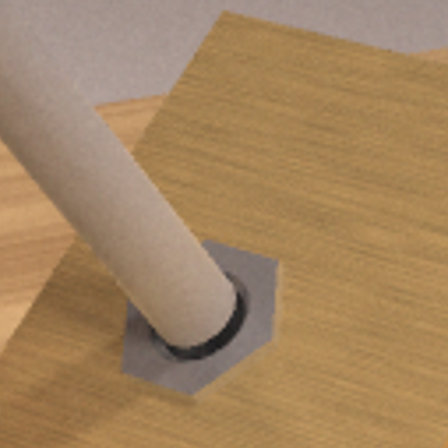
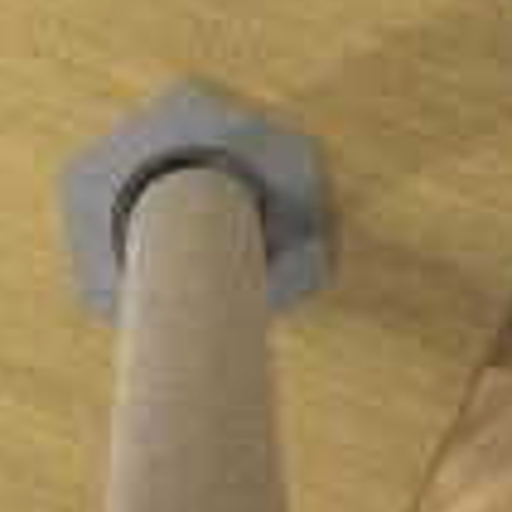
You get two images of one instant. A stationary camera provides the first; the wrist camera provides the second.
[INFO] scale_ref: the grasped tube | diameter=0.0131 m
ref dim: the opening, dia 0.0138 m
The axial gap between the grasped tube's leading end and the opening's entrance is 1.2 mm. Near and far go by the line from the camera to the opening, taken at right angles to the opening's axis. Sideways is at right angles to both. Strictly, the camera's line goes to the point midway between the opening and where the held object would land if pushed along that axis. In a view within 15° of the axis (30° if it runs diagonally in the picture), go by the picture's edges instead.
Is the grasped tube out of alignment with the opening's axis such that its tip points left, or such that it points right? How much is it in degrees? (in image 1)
0°
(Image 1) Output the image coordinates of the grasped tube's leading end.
(196, 310)
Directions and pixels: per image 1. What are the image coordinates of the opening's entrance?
(199, 316)
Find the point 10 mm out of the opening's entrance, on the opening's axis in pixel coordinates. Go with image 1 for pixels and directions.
(170, 279)
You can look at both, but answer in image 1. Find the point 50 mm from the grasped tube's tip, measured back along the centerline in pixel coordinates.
(39, 114)
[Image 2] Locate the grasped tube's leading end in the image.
(195, 233)
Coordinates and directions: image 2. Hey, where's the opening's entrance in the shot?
(195, 227)
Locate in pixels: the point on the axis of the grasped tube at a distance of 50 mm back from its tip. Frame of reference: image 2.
(197, 417)
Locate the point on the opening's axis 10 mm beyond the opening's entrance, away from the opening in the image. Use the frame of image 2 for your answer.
(195, 258)
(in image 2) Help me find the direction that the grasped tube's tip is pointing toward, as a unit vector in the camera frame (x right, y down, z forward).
[-0.09, -0.36, 0.93]
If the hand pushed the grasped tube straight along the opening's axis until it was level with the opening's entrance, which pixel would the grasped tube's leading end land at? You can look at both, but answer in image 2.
(195, 229)
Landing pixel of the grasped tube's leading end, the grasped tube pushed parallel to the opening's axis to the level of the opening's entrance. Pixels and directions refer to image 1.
(199, 314)
